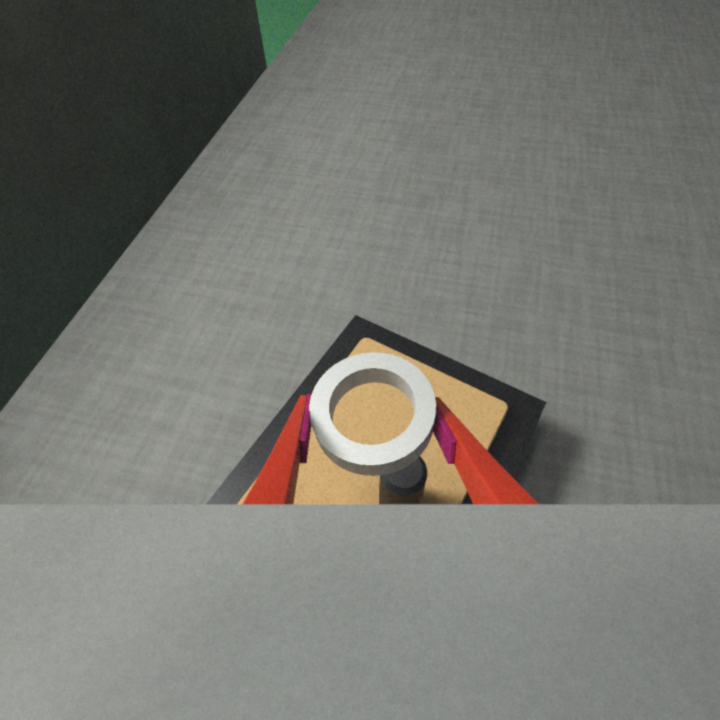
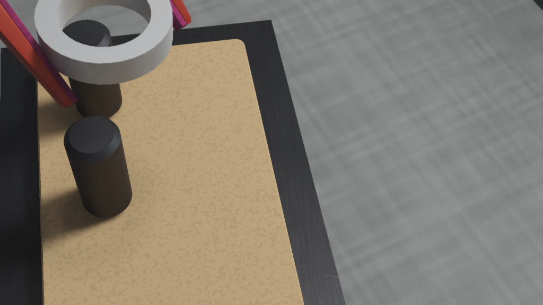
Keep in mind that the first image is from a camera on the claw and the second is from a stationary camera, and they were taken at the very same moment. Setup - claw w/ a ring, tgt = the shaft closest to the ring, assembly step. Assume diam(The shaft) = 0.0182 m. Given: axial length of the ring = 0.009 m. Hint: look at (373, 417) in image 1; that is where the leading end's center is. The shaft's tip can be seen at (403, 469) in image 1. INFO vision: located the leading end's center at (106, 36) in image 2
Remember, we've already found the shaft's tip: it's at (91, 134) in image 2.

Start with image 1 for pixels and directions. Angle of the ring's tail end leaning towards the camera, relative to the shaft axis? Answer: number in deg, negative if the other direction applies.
+0.7
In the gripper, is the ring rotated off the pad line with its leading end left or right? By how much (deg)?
right, 8.2°
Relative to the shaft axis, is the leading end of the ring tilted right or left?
right
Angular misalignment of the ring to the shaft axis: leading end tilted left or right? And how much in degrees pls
right, 3.6°
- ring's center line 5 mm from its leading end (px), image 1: (372, 410)
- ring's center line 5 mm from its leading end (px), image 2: (105, 23)
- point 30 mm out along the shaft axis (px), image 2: (76, 75)
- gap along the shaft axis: 39.8 mm
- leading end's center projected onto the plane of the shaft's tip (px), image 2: (122, 119)
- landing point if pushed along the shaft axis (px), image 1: (373, 466)
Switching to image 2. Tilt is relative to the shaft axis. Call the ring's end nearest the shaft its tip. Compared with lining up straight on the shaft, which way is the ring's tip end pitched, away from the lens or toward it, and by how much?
Toward the lens, 1.9°
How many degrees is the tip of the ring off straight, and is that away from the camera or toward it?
1.9°, toward the camera
